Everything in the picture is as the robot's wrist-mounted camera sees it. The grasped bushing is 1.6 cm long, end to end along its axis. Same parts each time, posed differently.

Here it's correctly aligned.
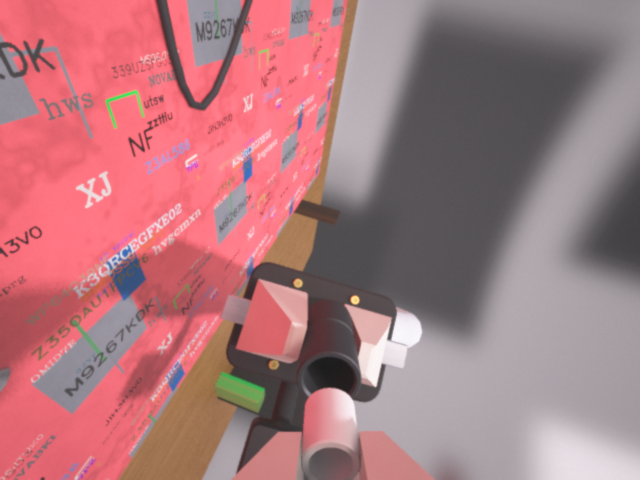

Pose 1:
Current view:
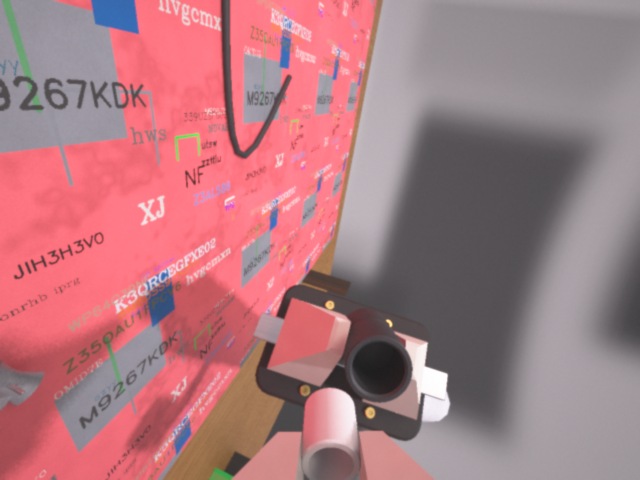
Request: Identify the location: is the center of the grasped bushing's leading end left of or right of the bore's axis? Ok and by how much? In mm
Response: 17 mm left

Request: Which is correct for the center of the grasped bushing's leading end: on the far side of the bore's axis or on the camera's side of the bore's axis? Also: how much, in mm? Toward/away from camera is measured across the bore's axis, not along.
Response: 6 mm to the far side

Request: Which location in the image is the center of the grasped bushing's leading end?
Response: (329, 408)

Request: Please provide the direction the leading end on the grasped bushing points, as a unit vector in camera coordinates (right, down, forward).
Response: [0.01, -0.25, 0.97]

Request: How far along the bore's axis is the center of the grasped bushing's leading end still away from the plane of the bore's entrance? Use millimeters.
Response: 8 mm

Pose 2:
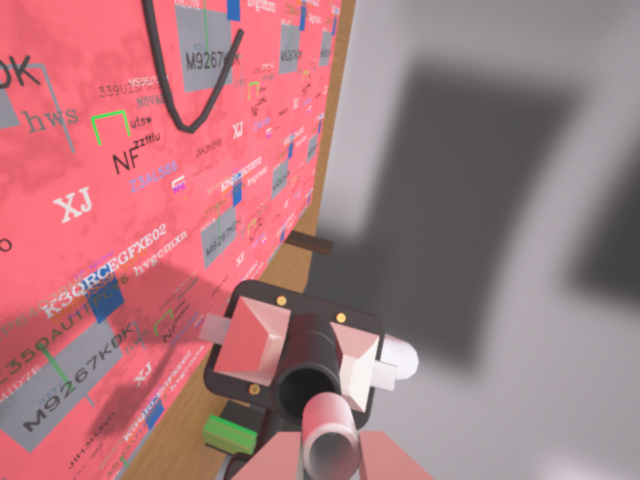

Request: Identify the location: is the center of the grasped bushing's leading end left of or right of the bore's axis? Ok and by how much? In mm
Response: 6 mm right

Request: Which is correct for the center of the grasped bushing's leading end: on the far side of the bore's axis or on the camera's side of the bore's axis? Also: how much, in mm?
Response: 5 mm to the far side

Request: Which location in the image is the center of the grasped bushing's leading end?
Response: (327, 417)

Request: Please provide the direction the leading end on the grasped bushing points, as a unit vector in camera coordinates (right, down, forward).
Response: [-0.04, 0.06, 1.00]

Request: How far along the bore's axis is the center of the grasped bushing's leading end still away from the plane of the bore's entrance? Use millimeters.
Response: 3 mm

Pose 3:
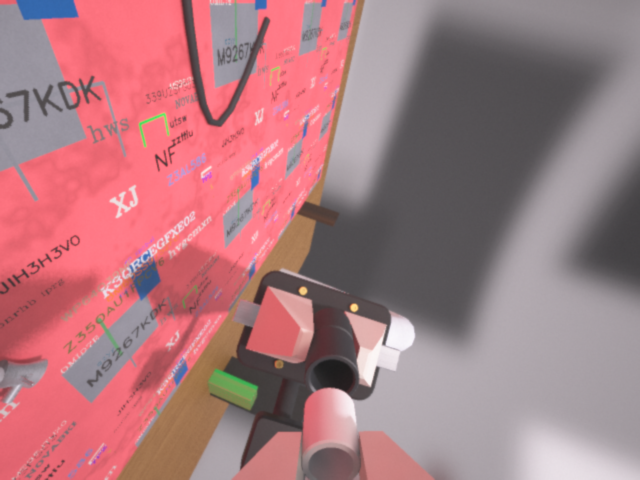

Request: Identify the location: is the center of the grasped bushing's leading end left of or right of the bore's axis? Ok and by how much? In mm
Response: 1 mm left

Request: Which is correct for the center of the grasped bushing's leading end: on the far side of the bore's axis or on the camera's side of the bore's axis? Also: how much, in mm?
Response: 12 mm to the camera's side

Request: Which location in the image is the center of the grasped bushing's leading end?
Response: (329, 408)

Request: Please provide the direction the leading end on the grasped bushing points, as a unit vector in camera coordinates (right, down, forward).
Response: [0.01, -0.25, 0.97]

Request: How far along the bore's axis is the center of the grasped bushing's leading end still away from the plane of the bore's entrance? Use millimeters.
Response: 26 mm

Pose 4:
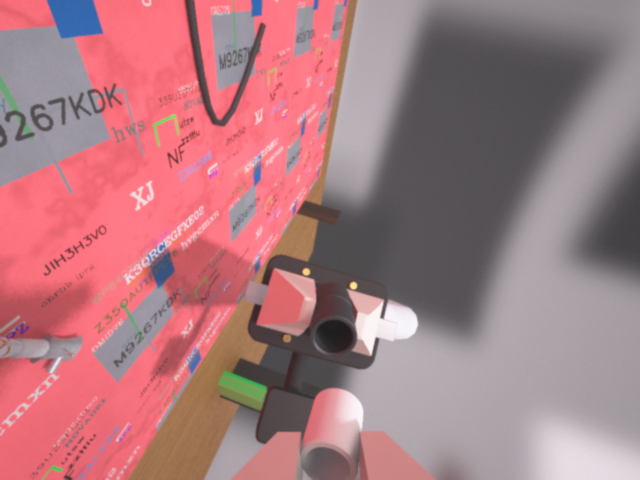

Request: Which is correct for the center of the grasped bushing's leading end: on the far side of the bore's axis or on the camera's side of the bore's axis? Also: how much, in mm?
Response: 6 mm to the camera's side

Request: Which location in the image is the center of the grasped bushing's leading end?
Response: (338, 409)

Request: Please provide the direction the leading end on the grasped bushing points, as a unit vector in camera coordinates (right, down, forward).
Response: [0.21, -0.26, 0.94]

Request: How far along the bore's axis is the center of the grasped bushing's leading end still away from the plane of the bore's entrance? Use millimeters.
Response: 45 mm

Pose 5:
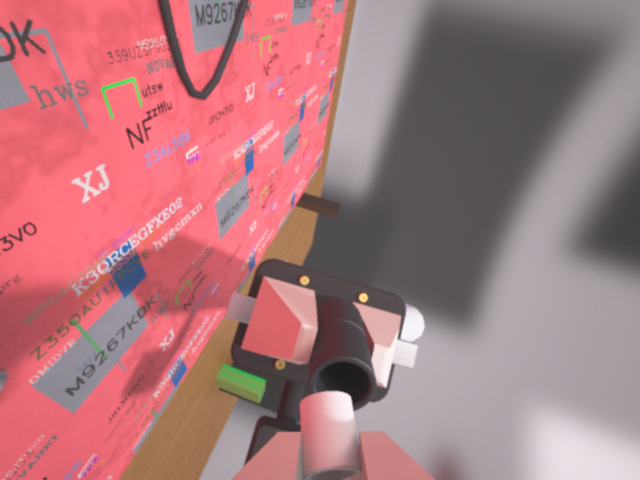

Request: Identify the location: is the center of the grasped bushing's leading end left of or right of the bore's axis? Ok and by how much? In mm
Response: 5 mm left

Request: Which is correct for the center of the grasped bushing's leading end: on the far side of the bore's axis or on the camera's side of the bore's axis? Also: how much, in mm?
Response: 3 mm to the camera's side

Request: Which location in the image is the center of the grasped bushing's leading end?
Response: (325, 402)

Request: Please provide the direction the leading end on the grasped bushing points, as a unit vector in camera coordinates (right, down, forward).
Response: [-0.09, -0.64, 0.76]

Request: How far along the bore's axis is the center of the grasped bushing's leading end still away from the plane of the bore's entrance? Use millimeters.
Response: 9 mm

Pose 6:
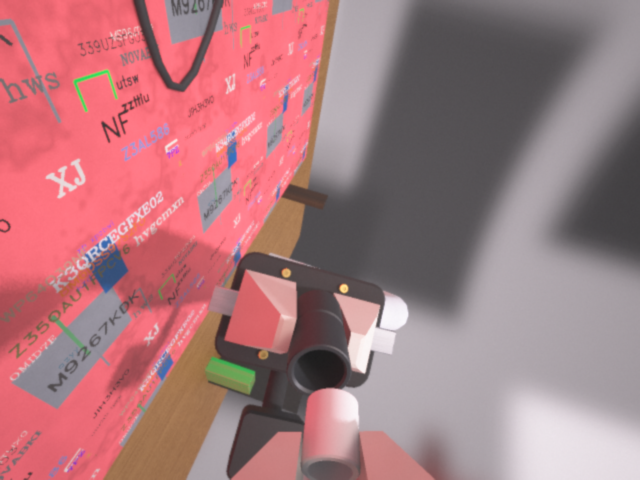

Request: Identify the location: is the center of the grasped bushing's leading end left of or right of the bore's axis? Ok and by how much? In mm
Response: 3 mm right

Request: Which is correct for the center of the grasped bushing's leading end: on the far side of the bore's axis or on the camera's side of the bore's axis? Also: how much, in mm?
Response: 1 mm to the camera's side

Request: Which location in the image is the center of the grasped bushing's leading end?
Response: (332, 404)

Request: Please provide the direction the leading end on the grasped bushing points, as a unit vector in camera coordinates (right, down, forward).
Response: [0.07, -0.48, 0.87]

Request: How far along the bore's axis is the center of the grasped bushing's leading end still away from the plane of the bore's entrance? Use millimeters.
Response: 13 mm

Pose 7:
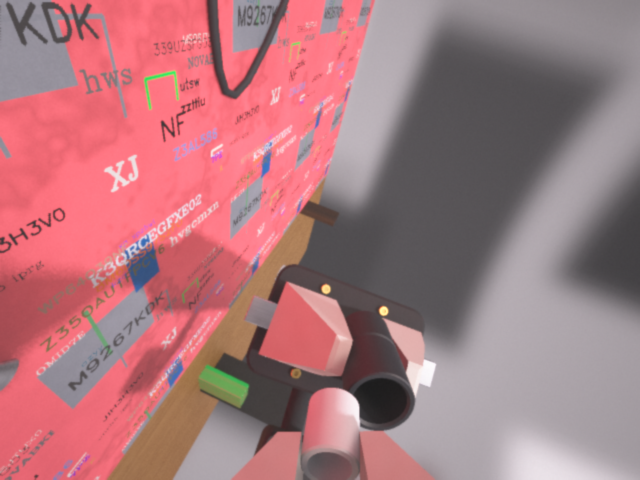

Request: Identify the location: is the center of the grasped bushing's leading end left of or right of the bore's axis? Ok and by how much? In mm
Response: 14 mm left

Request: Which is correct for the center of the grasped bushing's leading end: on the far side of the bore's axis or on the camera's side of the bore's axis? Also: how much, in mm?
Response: 4 mm to the camera's side

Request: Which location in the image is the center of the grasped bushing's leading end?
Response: (333, 407)

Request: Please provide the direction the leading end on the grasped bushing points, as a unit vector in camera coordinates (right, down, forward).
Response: [0.11, -0.34, 0.93]

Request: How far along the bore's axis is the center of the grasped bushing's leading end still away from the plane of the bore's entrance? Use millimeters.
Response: 4 mm
